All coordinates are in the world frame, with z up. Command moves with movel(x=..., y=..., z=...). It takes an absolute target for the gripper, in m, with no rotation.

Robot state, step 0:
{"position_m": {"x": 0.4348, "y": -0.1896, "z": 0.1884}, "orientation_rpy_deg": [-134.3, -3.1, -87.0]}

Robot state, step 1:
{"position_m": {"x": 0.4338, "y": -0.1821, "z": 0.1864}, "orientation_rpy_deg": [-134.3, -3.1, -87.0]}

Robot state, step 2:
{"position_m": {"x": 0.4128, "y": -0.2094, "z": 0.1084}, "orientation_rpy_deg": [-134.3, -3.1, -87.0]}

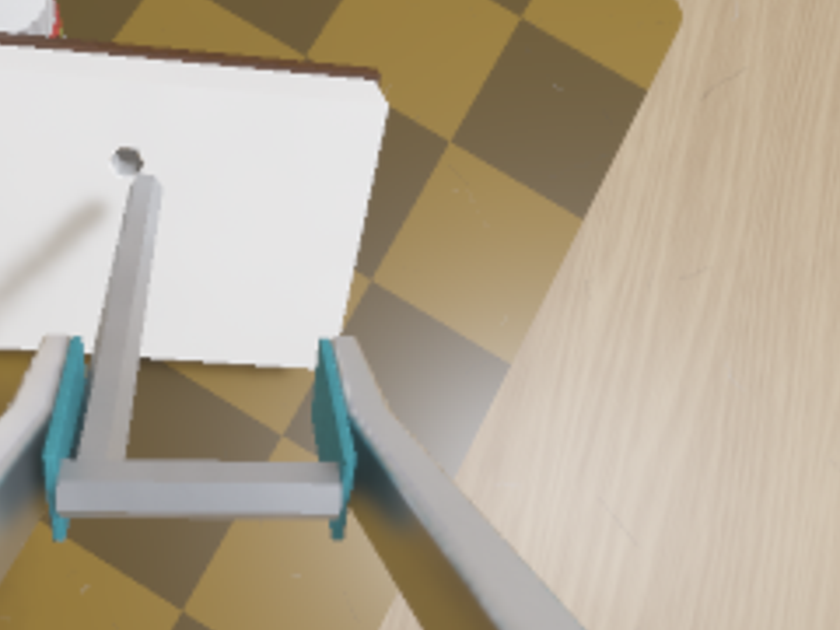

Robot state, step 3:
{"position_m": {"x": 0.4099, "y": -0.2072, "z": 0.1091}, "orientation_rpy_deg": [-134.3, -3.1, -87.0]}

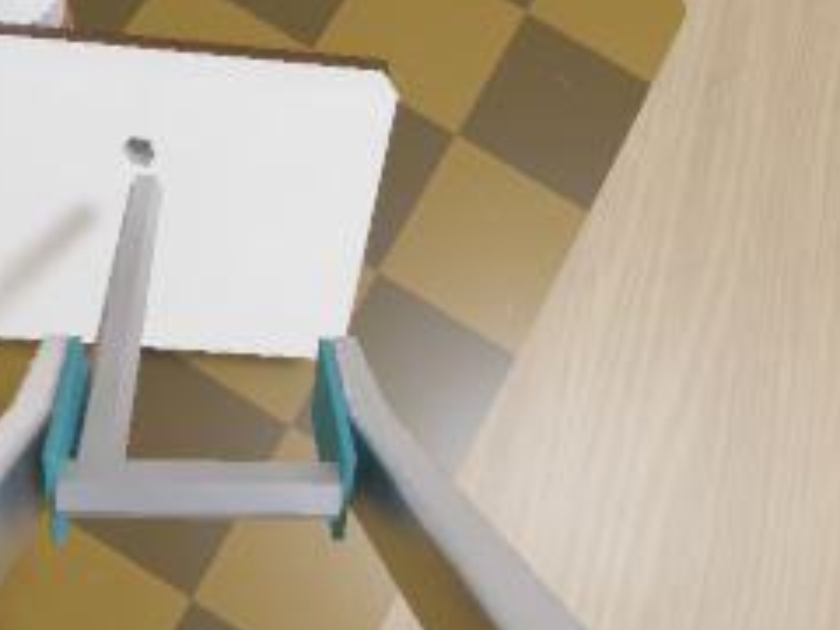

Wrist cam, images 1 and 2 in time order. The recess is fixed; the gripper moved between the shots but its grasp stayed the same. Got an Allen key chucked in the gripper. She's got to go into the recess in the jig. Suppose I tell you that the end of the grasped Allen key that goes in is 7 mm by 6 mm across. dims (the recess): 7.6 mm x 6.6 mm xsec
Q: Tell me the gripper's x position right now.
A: 0.4099 m
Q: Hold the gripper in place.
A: movel(x=0.4099, y=-0.2072, z=0.1091)
